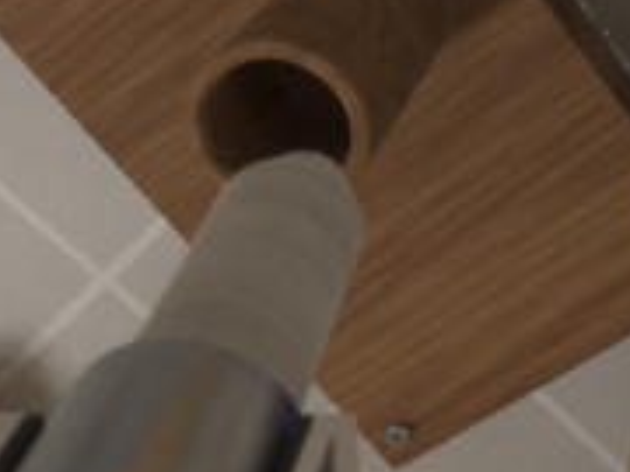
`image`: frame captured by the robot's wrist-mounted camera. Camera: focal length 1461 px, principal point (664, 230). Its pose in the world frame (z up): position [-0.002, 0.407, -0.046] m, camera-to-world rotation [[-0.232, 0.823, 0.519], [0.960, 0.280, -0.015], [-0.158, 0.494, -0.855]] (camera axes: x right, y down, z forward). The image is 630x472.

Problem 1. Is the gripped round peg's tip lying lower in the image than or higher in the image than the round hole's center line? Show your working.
Tip at (309, 186), round hole at (276, 130)
Gap along the axis ≈ 7.7 mm
Pushed straight in, it lands at (330, 156)
Its miss has a component of 24.0 px down in the image
Scale that way ≈ 8.79 px/mm
Offset = 24.0 / 8.79 = 2.7 mm
Final answer: Lower
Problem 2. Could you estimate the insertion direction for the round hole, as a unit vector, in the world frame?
[0.08, -0.07, -0.99]
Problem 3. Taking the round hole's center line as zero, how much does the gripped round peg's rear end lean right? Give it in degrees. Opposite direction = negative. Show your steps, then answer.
Tip at (309, 186)
30 mm back along its center line: (233, 344)
If it were straight, that would be at (205, 337)
The difference has a component of 27.1 px right
At about 11.81 px/mm, that's 27.1 / 11.81 = 2.3 mm
Its rear end leans asin(2.3 / 30) = 4° that way, so its tip points left
Final answer: 4
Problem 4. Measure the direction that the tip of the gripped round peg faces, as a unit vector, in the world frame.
[0.08, -0.15, -0.99]
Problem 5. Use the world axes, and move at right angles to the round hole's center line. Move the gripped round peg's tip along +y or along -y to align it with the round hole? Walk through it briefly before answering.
Move right ≈ -5.5 mm, along [-0.24, 0.97, -0.09]
Move down in the image ≈ -2.7 mm, along [0.97, 0.24, 0.06]
y: -5.5 × 0.97 + -2.7 × 0.24 = -6.0 mm
Final answer: -y
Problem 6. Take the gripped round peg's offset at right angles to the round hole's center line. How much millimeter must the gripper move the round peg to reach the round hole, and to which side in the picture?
5.5 mm to the left
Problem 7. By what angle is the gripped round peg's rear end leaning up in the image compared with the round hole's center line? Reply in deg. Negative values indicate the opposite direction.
-1
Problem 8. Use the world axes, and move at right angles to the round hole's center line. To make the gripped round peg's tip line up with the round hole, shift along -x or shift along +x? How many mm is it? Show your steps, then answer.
Move right ≈ -5.5 mm, along [-0.24, 0.97, -0.09]
Move down in the image ≈ -2.7 mm, along [0.97, 0.24, 0.06]
x: -5.5 × -0.24 + -2.7 × 0.97 = -1.3 mm
Final answer: -x, 1.3 mm
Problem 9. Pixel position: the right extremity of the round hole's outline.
(349, 132)
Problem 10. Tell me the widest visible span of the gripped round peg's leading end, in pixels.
80 px
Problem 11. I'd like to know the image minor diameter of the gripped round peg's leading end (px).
68 px
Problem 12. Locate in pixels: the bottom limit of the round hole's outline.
(285, 197)
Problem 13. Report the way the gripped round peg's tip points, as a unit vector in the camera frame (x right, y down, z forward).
[-0.01, -0.46, 0.89]
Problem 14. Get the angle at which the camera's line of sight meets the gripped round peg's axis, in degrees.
29°
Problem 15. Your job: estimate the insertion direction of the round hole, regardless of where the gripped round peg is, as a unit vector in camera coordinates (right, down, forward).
[0.07, -0.44, 0.89]
